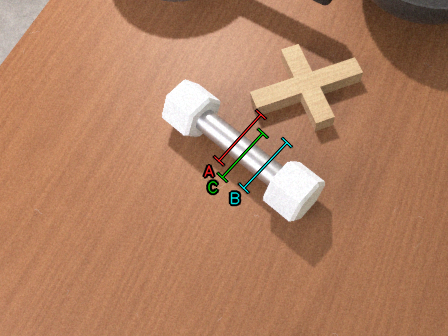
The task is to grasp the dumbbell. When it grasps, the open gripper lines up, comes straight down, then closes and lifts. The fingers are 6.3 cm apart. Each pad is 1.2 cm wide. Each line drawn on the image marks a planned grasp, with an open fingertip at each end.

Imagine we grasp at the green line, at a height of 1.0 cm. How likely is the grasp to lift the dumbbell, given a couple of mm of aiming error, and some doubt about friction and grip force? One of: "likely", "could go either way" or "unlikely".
likely
